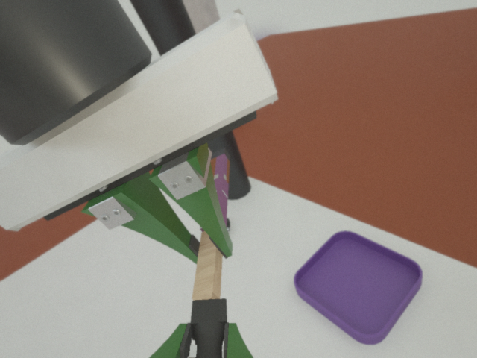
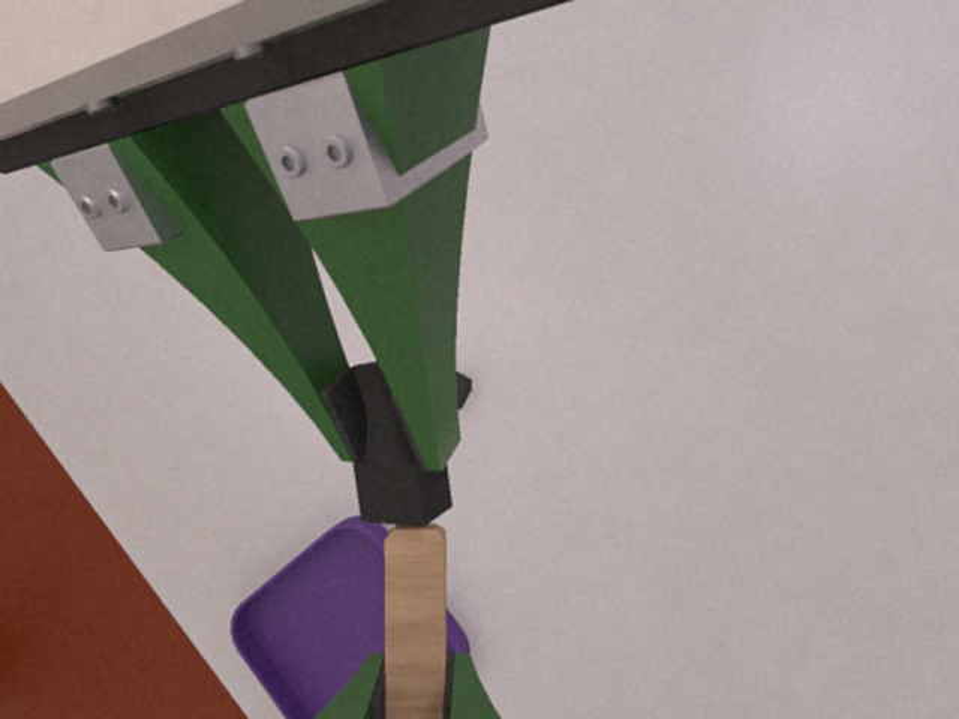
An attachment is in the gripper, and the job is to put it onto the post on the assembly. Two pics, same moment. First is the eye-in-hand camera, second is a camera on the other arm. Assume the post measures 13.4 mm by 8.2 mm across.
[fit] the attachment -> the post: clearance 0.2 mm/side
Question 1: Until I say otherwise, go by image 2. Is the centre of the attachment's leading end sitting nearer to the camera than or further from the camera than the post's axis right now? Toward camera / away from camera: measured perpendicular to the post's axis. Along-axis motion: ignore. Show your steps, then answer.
Image 2: leading end at [407, 514], post at [416, 526]
Image 1: leading end at [209, 307], post at [205, 302]
Let g be the gap along the axis, d the offset away from image 2's camera, and s the offset to the right in image 2
s ≈ -2.0 mm
In image 2 it looks 2.9 mm out along the axis: 0.96 g + 0.29 d = 2.9
In image 1 it looks 2.5 mm across the axis (right is positive): 0.66 d - 0.75 s = 2.5
Solving: g = 2.6 mm, d = 1.5 mm
Answer: Further
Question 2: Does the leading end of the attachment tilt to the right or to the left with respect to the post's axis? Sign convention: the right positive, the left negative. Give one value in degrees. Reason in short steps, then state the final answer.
Leading end at [407, 514]
30 mm back along its center line: [389, 388]
If it were straight, that would be at [406, 386]
The difference has a component of 16.5 px to the left
At about 4.36 px/mm, that's 16.5 / 4.36 = 3.8 mm
Its back end leans asin(3.8 / 30) = 7° that way, so its leading end points to the right
Answer: 7
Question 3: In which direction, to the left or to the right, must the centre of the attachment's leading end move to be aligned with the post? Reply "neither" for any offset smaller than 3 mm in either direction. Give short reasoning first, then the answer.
Leading end at [407, 514], post at [416, 526]
Gap along the axis ≈ 2.5 mm
Pushed straight on, it lands at [407, 525]
Its miss has a component of 8.8 px to the left
Scale that way ≈ 4.32 px/mm
Offset = 8.8 / 4.32 = 2.0 mm
Answer: neither
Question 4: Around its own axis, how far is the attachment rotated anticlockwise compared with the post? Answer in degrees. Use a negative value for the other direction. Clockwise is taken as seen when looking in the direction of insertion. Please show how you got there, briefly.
Across its leading end, its midline runs from [376, 511] to [440, 516]
Matched to the post, that would run from [368, 518] to [445, 509]
So it's rolled about 28° clockwise
Answer: -28
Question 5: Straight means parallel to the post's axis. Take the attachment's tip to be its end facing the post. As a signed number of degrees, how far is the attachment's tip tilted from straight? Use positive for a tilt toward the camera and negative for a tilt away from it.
-4°
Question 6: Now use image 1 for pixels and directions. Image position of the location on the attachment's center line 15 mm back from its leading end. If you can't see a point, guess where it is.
[209, 333]
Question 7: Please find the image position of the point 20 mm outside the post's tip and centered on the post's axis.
[201, 340]
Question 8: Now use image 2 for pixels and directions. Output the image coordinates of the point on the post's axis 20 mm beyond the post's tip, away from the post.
[415, 440]
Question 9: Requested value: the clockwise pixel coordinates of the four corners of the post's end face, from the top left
[397, 524], [437, 523], [435, 529], [394, 529]
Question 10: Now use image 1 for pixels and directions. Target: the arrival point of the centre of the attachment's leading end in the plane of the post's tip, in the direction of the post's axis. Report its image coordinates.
[210, 302]
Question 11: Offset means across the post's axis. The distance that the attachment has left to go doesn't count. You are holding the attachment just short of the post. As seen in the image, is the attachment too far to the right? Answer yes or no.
Yes
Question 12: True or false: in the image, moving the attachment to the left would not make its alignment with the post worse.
True
